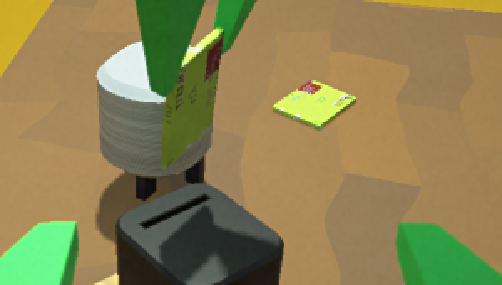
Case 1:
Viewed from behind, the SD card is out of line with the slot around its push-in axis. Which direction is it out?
Counterclockwise

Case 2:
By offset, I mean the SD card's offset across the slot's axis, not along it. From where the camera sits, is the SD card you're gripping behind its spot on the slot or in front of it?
Behind

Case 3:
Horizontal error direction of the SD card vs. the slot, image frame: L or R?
R

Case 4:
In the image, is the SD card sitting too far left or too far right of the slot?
Right

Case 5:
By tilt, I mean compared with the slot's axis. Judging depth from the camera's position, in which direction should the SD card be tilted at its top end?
Away from the camera's position

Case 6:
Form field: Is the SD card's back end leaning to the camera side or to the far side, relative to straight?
The back end leans 8° to the camera side.

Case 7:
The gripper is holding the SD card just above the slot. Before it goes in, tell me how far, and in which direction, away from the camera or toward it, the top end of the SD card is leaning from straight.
8 degrees, toward the camera

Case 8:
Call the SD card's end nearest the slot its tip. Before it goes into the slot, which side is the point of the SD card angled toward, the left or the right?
It's angled toward the left.

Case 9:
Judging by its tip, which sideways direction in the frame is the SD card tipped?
Left
